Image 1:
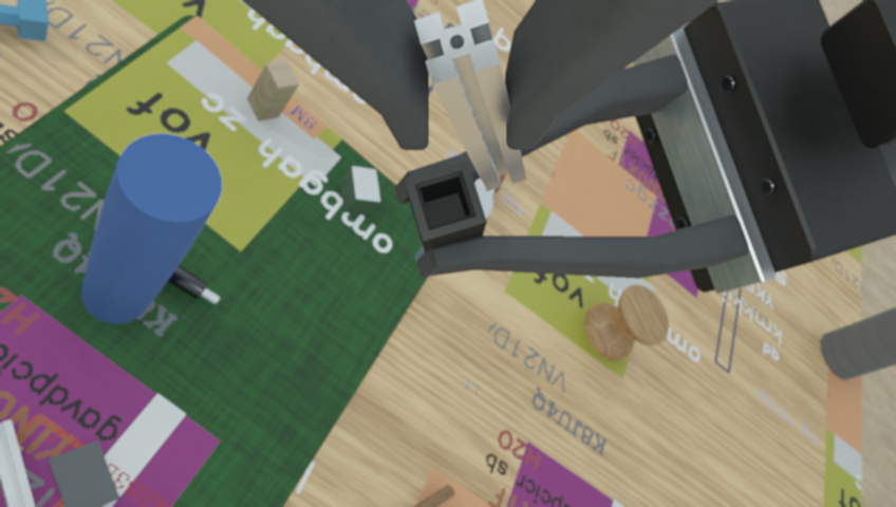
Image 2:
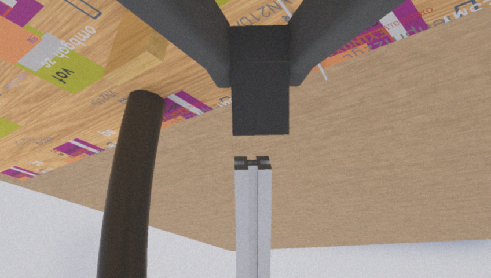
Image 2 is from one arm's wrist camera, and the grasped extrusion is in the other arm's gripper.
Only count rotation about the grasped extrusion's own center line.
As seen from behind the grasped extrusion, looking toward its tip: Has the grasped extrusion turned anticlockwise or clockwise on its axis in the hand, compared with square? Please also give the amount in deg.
anticlockwise, 15°
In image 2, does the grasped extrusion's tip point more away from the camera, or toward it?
toward
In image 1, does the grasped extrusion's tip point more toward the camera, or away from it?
away
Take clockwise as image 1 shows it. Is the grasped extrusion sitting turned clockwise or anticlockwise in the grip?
anticlockwise
